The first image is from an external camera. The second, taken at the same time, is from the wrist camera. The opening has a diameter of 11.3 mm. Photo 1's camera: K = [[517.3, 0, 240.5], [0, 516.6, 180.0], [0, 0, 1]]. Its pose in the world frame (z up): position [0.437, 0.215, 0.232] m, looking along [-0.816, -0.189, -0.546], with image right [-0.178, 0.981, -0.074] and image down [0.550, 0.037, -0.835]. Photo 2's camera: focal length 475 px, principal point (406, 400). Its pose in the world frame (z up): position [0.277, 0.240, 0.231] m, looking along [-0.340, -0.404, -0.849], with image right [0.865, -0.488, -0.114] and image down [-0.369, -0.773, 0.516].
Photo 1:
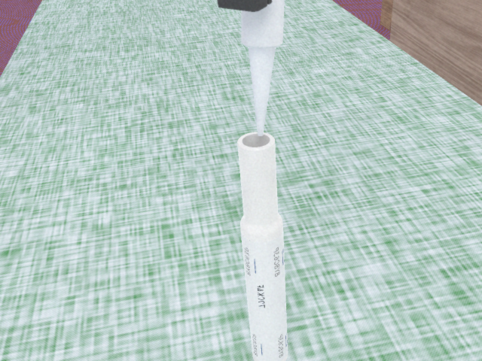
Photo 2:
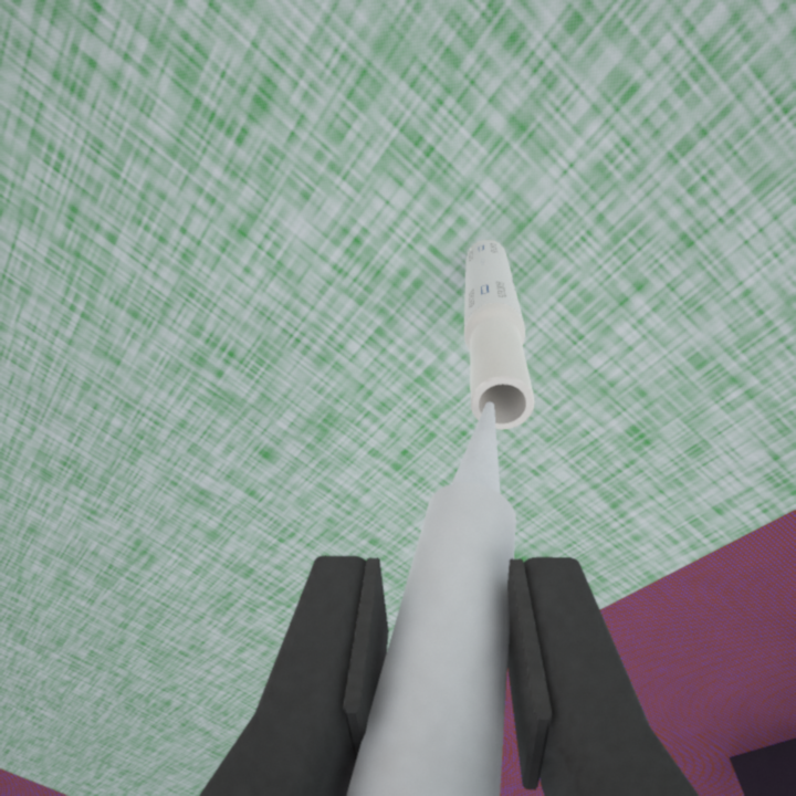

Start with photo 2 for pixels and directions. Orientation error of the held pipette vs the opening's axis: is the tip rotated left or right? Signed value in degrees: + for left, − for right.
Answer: -7
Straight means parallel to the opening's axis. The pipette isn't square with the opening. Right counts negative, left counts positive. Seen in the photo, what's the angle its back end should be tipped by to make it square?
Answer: -7°
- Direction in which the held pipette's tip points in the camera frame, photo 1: [0.00, 0.89, 0.46]
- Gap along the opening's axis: 0.09 cm
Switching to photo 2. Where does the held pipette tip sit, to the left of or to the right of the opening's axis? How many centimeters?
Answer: 0.30 cm left
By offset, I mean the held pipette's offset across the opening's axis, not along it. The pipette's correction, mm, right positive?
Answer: 3.0 mm
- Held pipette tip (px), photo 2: (489, 405)
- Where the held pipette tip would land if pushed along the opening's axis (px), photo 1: (260, 137)
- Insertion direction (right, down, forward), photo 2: [0.11, -0.52, 0.85]
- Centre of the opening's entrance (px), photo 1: (256, 140)
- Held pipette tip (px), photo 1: (260, 135)
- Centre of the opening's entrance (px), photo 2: (502, 404)
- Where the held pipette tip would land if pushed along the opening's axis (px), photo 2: (489, 403)
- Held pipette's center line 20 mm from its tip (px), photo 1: (261, 87)
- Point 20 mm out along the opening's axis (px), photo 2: (508, 455)
